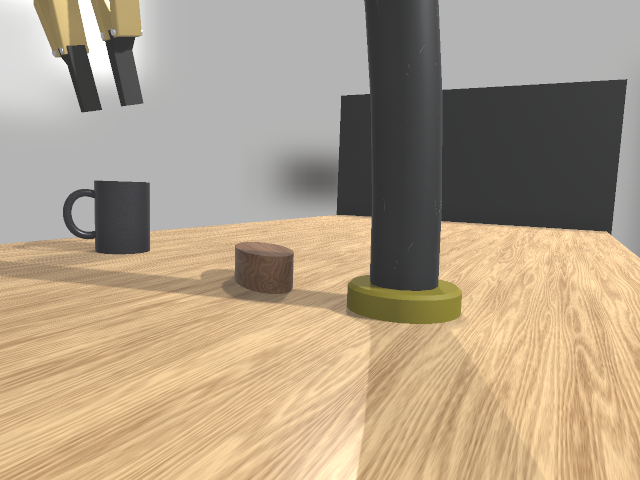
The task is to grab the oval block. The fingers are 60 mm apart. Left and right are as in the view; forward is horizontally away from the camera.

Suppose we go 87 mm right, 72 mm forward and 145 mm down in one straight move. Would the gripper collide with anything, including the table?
Yes.
